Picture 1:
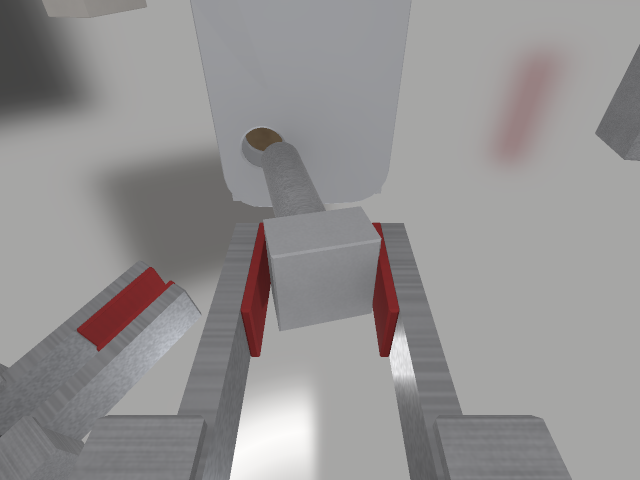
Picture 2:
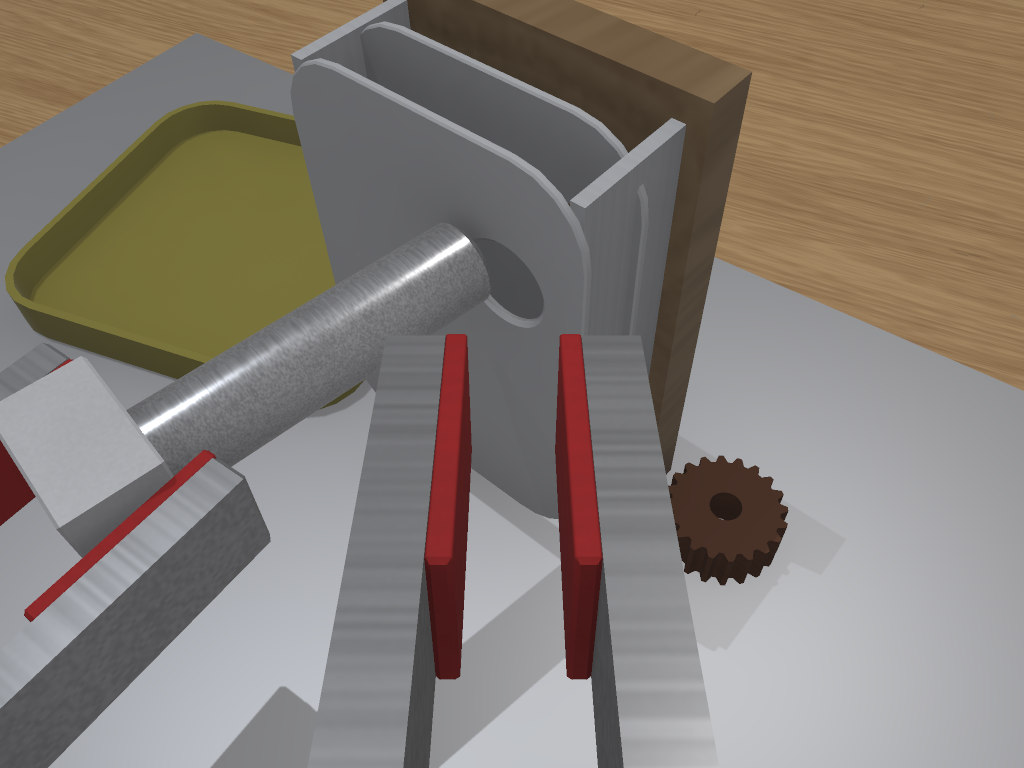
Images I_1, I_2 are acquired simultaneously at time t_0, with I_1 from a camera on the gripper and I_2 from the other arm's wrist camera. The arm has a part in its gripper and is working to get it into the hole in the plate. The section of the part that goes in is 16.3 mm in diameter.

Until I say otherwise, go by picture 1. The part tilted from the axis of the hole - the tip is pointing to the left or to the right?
left

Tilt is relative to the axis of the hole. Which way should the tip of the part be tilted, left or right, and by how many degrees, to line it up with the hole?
Right, 8 degrees

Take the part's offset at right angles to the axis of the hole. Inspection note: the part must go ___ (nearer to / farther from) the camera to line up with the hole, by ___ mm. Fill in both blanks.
Nearer to, 3.1 mm

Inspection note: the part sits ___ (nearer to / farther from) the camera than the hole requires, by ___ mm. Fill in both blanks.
Farther from, 3.1 mm

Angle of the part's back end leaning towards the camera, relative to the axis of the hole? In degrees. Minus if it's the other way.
2

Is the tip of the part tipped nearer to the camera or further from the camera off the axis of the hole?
further

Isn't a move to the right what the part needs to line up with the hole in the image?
No

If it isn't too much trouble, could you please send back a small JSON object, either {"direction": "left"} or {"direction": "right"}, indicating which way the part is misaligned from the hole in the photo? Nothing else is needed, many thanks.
{"direction": "right"}
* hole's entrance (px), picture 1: (263, 149)
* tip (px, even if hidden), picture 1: (280, 159)
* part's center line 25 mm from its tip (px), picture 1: (290, 187)
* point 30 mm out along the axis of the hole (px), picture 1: (260, 184)
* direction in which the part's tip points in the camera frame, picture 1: [-0.24, -0.59, 0.77]
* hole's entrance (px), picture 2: (503, 284)
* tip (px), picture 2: (466, 259)
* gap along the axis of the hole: 2.3 mm
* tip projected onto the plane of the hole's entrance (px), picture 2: (475, 252)
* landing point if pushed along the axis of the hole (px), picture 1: (280, 156)
